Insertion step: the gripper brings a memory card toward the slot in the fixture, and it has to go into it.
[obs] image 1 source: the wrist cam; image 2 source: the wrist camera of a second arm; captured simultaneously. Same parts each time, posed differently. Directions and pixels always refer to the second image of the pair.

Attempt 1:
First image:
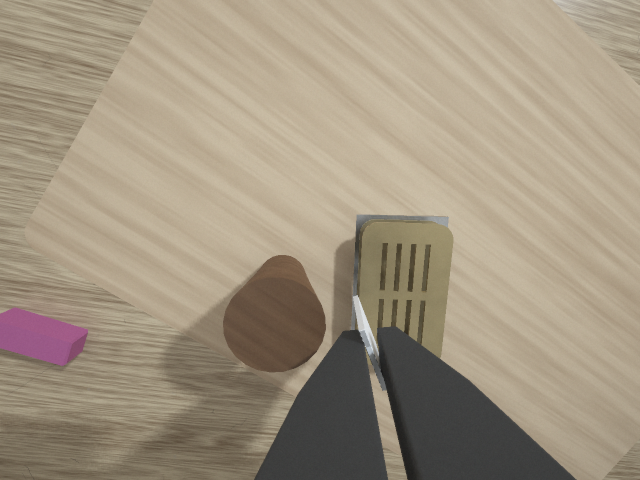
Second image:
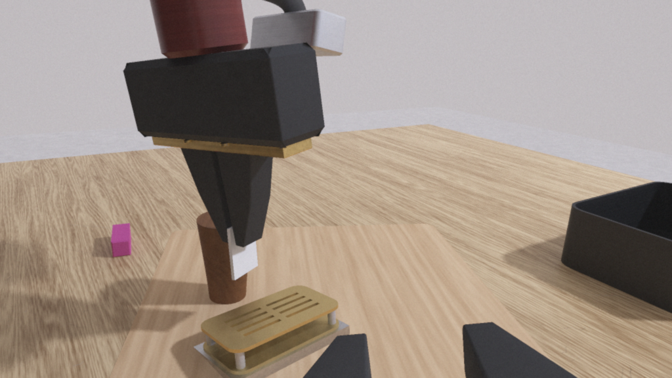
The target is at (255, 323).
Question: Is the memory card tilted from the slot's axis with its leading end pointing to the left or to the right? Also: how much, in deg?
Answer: 0 degrees
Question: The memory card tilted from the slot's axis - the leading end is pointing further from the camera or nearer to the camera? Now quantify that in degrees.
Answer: 0 degrees
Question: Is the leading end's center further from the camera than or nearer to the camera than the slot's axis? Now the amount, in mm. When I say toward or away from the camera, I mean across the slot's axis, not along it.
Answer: 26.2 mm further
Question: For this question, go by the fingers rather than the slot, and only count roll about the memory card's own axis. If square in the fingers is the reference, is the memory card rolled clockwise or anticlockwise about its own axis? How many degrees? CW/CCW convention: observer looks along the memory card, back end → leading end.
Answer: 14 degrees anticlockwise
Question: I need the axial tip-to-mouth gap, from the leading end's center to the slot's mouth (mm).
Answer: 20.9

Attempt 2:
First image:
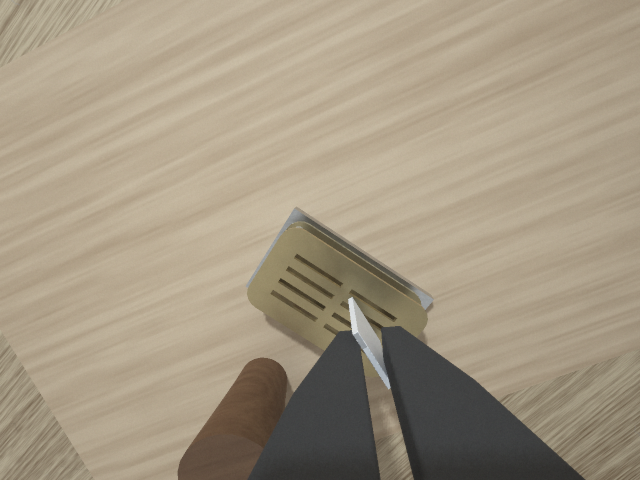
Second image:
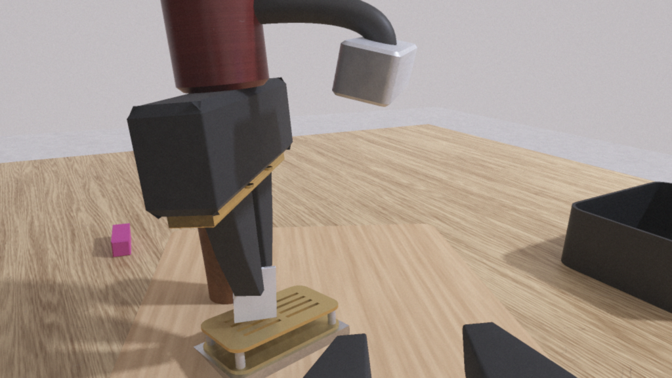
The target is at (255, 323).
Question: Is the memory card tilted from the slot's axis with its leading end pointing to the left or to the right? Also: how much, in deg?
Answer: 3 degrees left
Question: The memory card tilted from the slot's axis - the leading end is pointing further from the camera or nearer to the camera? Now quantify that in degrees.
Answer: 5 degrees further
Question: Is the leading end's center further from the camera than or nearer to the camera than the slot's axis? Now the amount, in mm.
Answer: 0.0 mm
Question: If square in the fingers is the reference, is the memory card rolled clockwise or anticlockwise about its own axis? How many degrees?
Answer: 25 degrees anticlockwise
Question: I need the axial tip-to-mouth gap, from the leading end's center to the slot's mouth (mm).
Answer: 2.4

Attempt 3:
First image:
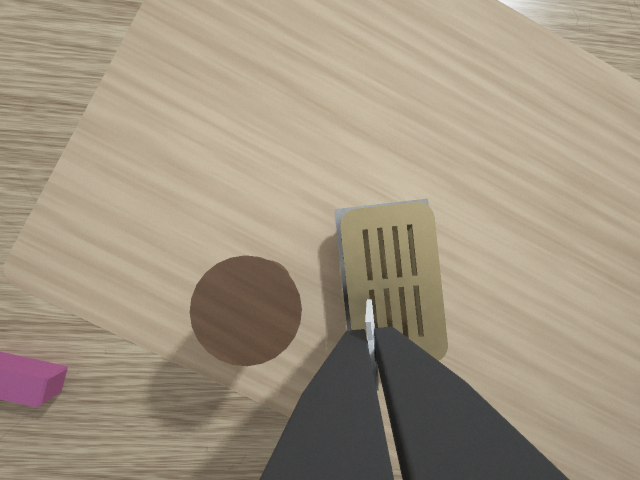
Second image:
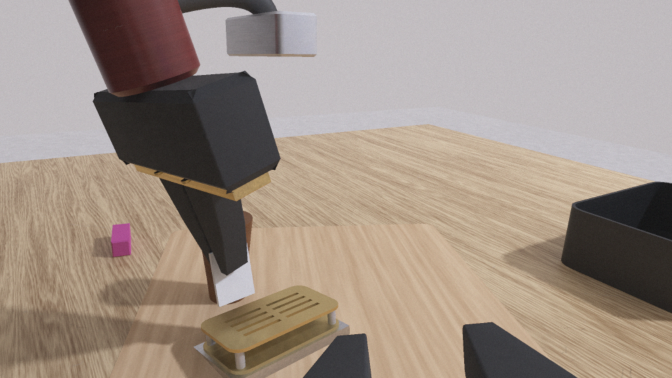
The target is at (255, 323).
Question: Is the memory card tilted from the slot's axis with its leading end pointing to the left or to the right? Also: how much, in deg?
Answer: 4 degrees right
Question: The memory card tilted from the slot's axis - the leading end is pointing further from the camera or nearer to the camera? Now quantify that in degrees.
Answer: 5 degrees nearer
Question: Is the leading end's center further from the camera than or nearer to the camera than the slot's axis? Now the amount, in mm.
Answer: 13.1 mm further
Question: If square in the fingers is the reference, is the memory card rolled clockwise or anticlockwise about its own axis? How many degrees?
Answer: 0 degrees
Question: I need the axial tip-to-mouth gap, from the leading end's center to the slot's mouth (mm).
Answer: 9.9

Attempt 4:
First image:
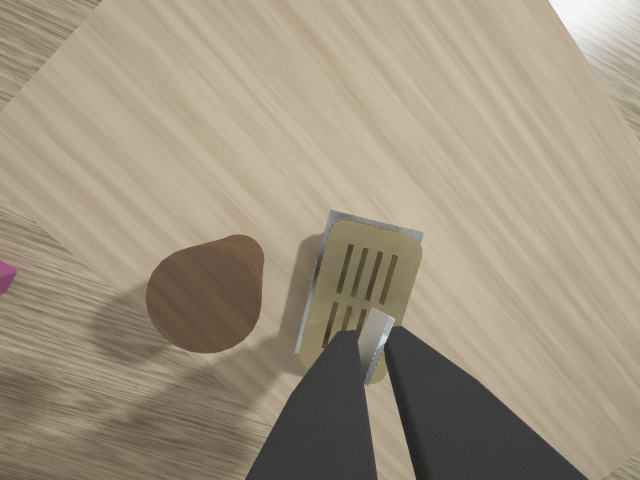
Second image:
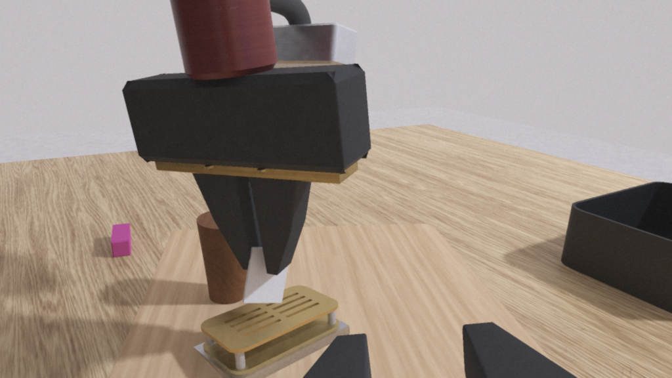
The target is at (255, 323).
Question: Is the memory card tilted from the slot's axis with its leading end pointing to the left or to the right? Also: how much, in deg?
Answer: 14 degrees left
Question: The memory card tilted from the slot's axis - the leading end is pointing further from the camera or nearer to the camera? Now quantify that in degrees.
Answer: 8 degrees nearer
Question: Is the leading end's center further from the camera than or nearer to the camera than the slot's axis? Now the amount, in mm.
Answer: 2.3 mm further
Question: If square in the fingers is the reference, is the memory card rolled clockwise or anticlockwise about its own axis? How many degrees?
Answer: 30 degrees clockwise
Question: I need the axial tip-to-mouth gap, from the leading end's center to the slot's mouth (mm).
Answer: 11.1
